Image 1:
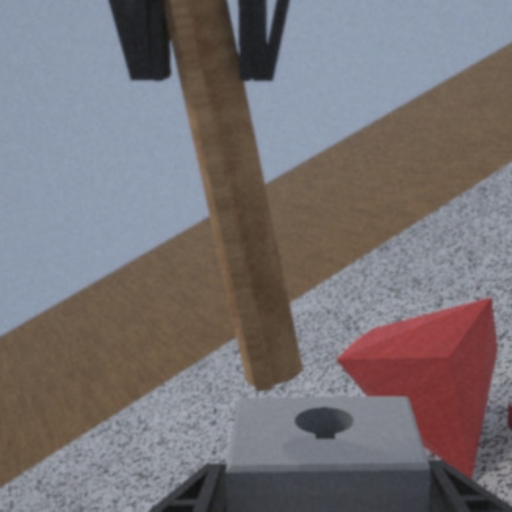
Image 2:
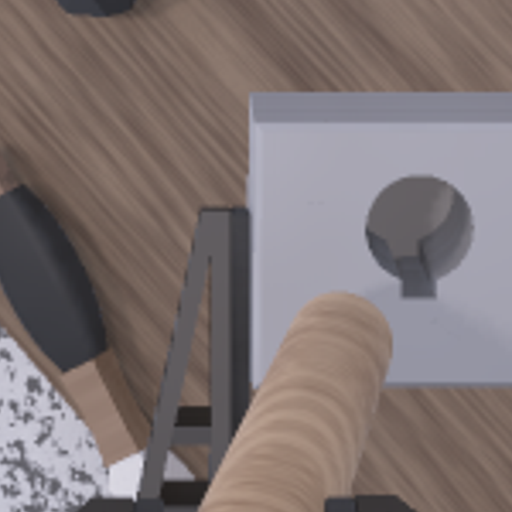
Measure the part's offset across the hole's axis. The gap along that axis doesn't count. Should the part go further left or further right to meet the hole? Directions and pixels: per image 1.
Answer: right
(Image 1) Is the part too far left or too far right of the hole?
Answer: left
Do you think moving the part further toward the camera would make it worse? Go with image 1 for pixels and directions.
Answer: Yes
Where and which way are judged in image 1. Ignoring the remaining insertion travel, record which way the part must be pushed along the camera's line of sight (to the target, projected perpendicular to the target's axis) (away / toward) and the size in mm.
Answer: Away, 7.1 mm
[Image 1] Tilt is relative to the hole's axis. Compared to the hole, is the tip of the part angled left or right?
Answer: Right.
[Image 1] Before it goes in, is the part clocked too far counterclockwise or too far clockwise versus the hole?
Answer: clockwise
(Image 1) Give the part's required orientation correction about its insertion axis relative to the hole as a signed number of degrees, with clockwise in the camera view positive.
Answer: -14.7°
